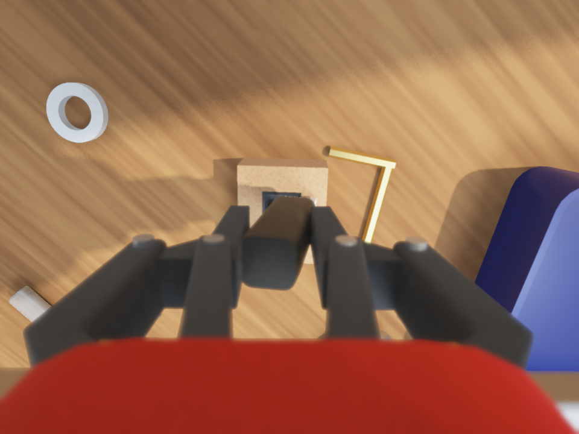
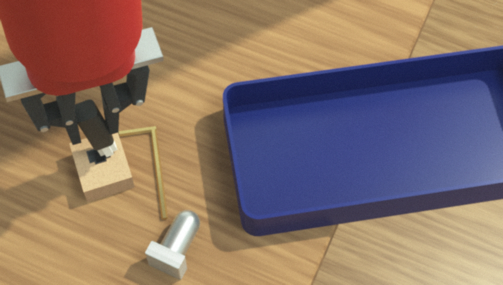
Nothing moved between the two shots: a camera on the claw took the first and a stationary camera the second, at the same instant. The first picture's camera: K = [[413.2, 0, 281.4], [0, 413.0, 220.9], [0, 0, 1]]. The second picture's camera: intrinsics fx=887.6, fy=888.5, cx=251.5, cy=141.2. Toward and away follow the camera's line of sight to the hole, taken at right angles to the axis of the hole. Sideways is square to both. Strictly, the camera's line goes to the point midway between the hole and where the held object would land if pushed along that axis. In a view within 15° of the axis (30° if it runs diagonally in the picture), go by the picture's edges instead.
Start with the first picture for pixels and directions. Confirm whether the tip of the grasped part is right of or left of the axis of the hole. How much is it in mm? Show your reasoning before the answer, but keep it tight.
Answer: Tip at (300, 205), hole at (281, 204)
Gap along the axis ≈ 2.2 mm
Pushed straight in, it lands at (300, 204)
Its miss has a component of 18.6 px right
Scale that way ≈ 2.7 px/mm
Offset = 18.6 / 2.7 = 6.9 mm
=> right, 6.9 mm

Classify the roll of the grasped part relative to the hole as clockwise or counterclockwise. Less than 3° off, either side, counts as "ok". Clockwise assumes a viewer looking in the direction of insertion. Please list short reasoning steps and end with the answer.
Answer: Across its tip, its midline runs from (284, 204) to (316, 206)
Matched to the hole, that would run from (284, 204) to (316, 206)
So it's rolled about 0°
=> ok

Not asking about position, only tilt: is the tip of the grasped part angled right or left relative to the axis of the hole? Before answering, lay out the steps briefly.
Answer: Tip at (300, 205)
50 mm back along its center line: (272, 254)
If it were straight, that would be at (295, 260)
The difference has a component of 23.9 px left
At about 3.98 px/mm, that's 23.9 / 3.98 = 6.0 mm
Its tail end leans asin(6.0 / 50) = 7° that way, so its tip points right
=> right

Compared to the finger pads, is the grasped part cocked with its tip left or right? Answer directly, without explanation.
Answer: right

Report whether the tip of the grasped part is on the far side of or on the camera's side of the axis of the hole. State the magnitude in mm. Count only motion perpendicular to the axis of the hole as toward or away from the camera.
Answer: camera's side, 1.3 mm
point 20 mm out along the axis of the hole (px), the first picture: (277, 221)
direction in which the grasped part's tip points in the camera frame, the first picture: [0.18, -0.28, 0.94]
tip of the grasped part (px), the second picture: (108, 149)
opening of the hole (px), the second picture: (98, 154)
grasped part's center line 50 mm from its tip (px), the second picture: (87, 115)
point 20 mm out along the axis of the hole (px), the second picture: (93, 140)
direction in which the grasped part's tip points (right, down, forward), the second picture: [0.11, 0.43, 0.90]
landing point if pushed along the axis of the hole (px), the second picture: (108, 150)
